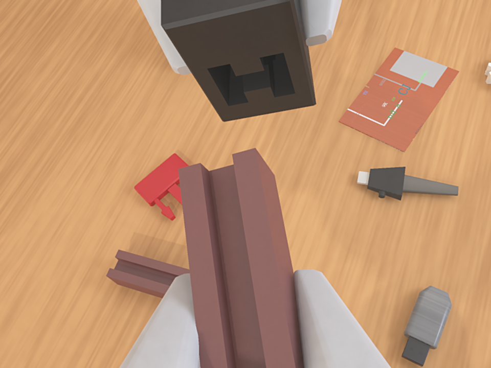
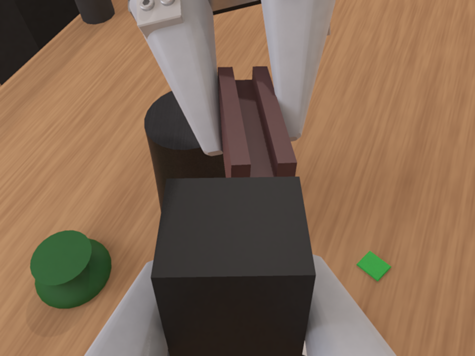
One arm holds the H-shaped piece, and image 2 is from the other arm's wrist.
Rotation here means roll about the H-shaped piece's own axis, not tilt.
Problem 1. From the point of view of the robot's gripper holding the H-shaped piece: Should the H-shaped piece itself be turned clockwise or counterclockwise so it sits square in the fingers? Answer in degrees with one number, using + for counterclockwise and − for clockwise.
-16
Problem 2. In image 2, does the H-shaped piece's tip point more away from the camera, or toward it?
Toward
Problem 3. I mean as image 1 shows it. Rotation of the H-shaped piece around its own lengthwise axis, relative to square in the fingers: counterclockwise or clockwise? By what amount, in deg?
16° counterclockwise
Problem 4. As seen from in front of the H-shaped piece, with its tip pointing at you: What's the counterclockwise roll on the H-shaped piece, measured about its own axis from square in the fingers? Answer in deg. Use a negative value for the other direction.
-16
